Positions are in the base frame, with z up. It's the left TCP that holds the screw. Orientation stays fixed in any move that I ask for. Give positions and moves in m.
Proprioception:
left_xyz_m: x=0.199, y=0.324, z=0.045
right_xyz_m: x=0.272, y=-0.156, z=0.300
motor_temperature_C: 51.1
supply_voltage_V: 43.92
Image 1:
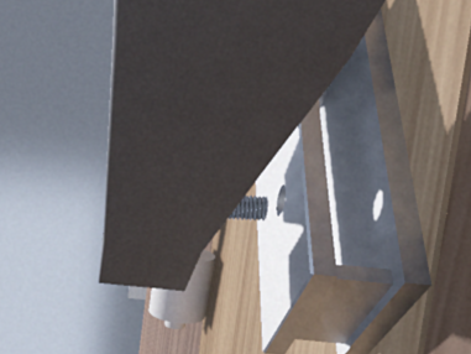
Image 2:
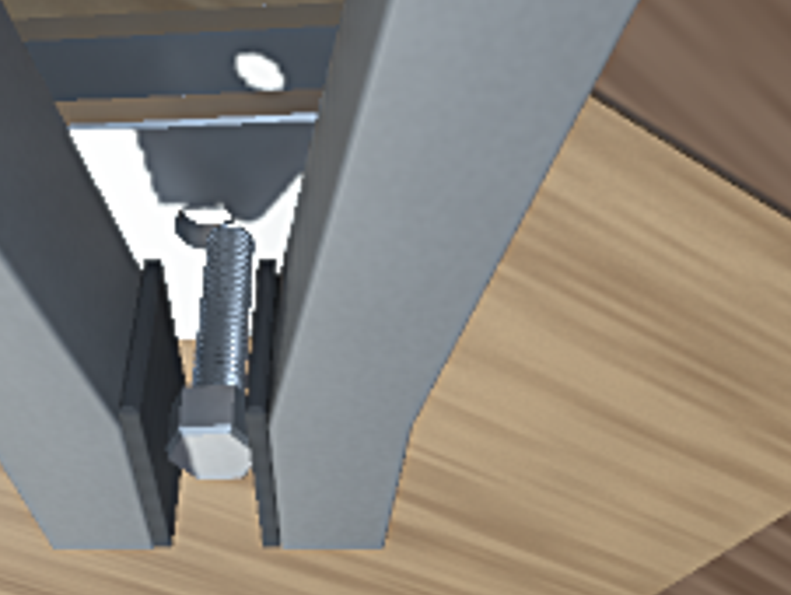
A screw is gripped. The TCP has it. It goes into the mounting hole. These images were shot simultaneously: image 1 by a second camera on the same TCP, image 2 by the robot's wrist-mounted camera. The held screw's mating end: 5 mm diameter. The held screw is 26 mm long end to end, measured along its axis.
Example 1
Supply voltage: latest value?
43.92 V

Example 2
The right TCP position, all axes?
x=0.272, y=-0.156, z=0.300
